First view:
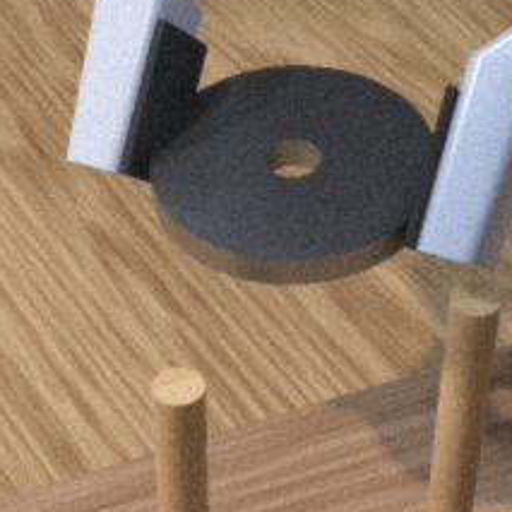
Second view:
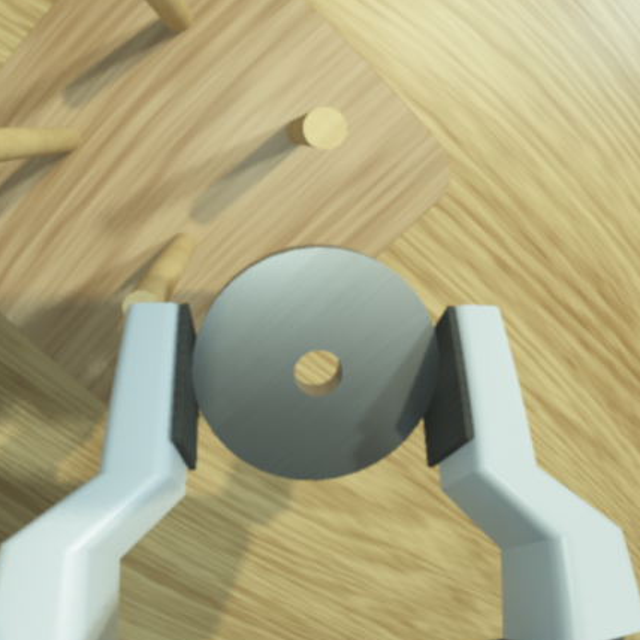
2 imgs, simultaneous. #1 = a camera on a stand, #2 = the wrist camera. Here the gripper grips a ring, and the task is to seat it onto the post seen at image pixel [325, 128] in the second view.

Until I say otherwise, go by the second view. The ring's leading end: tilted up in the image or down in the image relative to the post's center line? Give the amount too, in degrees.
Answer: Down, 4.5°
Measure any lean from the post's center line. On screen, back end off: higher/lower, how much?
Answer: Higher, 4.5°
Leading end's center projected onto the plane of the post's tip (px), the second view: (312, 351)
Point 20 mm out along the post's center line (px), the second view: (345, 126)
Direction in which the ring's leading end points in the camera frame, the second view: [-0.01, -0.34, 0.94]
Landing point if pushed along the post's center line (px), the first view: (293, 211)
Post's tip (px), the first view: (178, 386)
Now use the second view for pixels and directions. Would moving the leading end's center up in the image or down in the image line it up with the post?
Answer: Up
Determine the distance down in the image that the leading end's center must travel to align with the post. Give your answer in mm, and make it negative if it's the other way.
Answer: -38.0
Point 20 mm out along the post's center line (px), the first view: (173, 268)
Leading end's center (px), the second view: (315, 363)
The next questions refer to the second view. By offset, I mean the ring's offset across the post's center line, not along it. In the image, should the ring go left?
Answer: No
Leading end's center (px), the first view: (293, 184)
